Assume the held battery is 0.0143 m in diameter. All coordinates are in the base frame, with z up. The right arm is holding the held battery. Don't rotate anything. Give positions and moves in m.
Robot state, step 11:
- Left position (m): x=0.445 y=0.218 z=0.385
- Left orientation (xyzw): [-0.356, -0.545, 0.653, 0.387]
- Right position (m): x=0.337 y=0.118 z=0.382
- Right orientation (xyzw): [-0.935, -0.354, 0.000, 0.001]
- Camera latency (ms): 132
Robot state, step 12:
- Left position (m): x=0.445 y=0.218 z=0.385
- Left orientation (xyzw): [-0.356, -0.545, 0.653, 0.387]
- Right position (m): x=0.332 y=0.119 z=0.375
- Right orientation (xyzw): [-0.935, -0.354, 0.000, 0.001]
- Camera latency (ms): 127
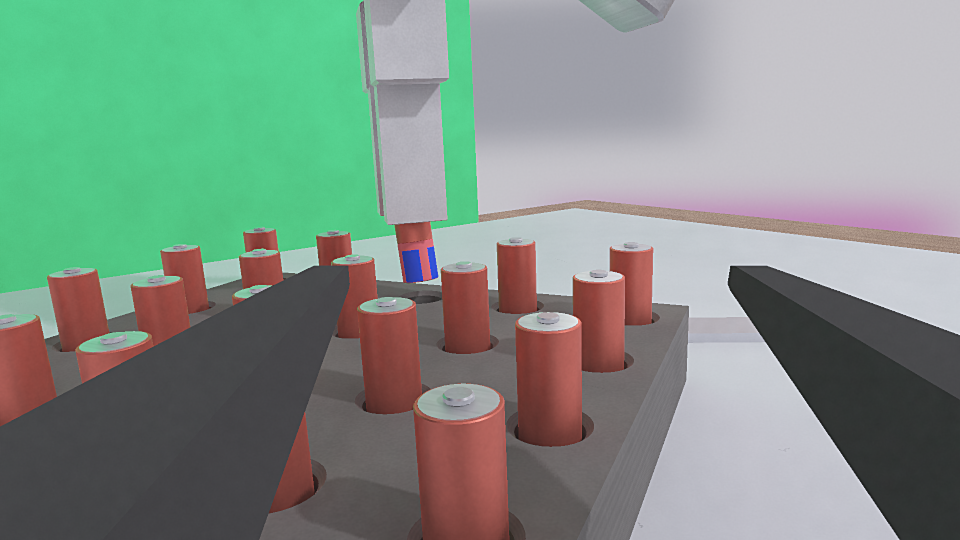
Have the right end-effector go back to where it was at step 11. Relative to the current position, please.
x=0.005 y=-0.001 z=0.007

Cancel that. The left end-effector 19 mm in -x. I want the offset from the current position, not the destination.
x=-0.019 y=0.000 z=0.000
